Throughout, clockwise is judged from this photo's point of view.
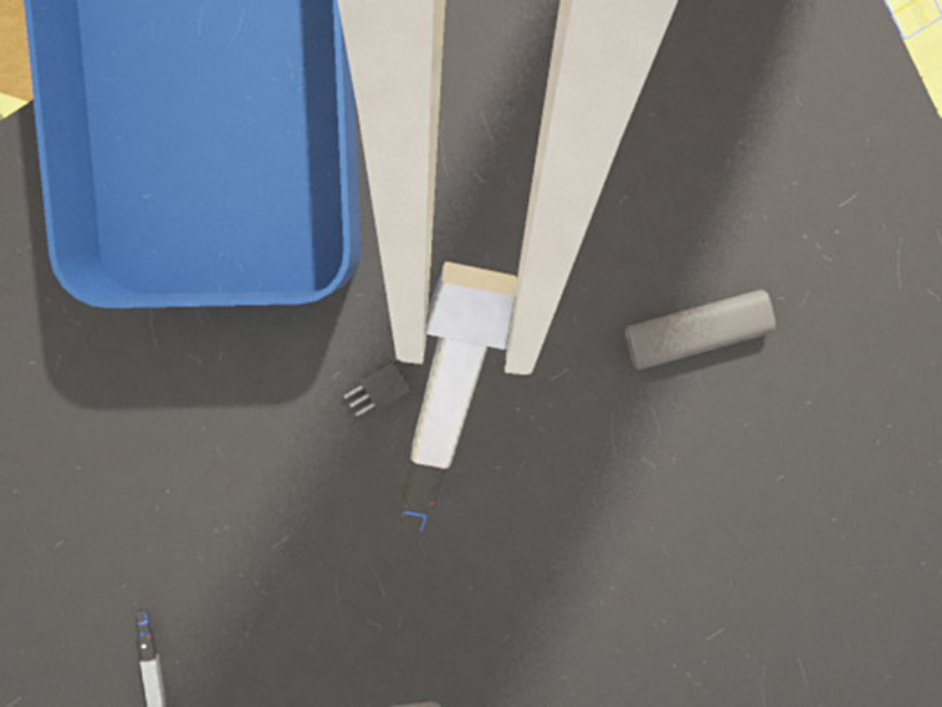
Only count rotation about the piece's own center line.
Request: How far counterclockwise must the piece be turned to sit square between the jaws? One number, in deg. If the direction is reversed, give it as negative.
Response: 0
